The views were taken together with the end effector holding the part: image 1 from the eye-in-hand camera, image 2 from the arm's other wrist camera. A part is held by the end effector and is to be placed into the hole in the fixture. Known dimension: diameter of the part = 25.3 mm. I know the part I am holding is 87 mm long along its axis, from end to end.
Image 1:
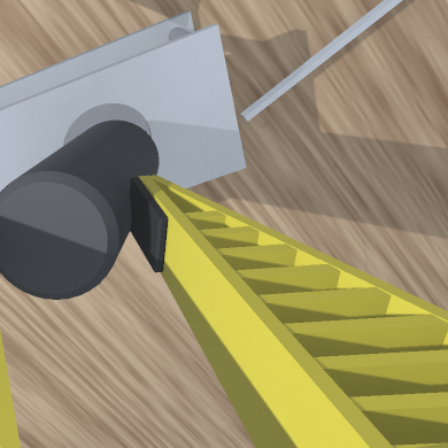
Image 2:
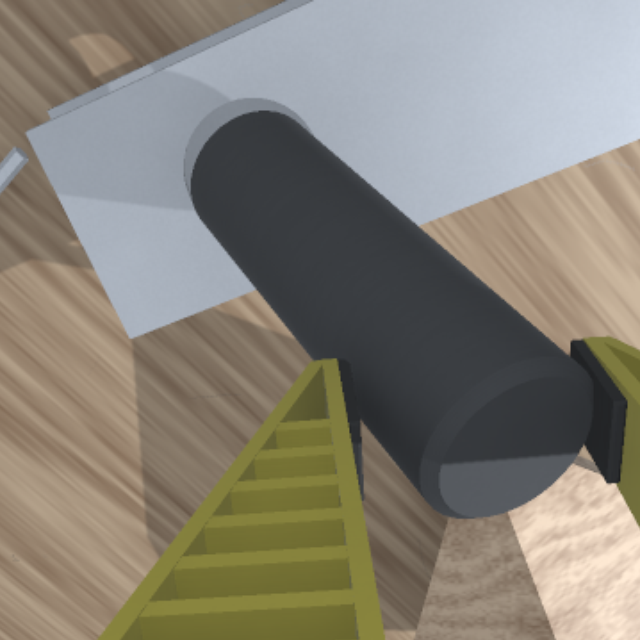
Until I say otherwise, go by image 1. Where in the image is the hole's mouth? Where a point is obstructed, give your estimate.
(106, 145)
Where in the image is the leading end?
(114, 161)
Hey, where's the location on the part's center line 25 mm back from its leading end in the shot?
(101, 177)
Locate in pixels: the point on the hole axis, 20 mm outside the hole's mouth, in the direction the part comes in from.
(123, 169)
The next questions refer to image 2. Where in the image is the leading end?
(250, 174)
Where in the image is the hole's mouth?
(252, 169)
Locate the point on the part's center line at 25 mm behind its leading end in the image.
(306, 232)
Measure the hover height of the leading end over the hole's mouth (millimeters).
10
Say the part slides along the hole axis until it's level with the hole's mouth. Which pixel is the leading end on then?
(251, 161)
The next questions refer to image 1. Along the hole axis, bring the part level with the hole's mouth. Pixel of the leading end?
(106, 150)
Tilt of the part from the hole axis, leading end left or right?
Right
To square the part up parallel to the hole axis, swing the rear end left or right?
Right
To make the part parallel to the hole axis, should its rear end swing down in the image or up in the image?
Down
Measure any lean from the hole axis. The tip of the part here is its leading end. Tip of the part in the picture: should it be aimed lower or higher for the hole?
higher
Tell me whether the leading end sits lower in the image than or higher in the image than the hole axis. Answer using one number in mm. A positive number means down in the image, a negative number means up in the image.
+1
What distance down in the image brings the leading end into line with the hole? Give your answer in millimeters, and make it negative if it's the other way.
-1
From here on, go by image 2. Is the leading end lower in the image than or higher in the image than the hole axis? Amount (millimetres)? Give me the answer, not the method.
1 mm higher
